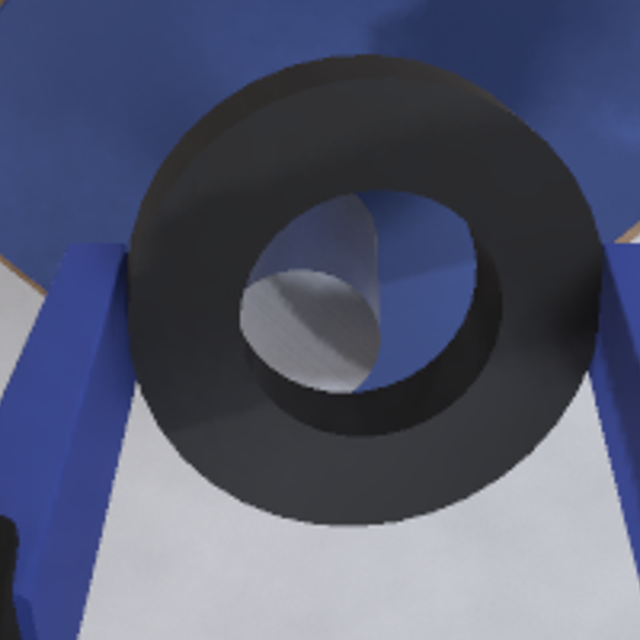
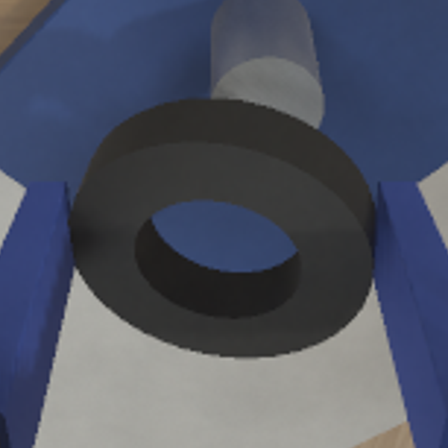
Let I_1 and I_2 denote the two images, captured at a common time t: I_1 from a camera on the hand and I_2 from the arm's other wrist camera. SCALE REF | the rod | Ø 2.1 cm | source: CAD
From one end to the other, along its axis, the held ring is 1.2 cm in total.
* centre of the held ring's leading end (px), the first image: (355, 280)
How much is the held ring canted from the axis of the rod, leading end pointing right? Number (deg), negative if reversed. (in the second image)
10
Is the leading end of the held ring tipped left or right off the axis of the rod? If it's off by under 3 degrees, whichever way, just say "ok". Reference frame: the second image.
right
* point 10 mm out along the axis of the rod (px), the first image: (299, 379)
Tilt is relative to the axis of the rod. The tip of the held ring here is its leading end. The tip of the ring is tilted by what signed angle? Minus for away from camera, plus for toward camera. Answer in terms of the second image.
+5°
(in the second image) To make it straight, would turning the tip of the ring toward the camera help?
No
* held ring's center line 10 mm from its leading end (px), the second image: (218, 256)
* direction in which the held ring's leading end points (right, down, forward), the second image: [0.17, -0.71, 0.68]
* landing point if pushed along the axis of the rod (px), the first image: (355, 235)
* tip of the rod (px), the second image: (266, 109)
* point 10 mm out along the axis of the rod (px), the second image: (269, 139)
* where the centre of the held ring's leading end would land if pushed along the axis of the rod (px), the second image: (227, 177)
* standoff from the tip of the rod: 12.4 mm
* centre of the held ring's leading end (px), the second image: (227, 217)
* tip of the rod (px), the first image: (301, 340)
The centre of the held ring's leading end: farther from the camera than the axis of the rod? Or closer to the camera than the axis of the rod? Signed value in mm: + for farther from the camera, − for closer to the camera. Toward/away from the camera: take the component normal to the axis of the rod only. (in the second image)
14.9
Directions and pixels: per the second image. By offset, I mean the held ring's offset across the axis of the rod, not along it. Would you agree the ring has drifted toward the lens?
No
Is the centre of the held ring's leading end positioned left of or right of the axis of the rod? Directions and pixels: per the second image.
left
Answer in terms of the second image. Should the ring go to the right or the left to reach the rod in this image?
The right
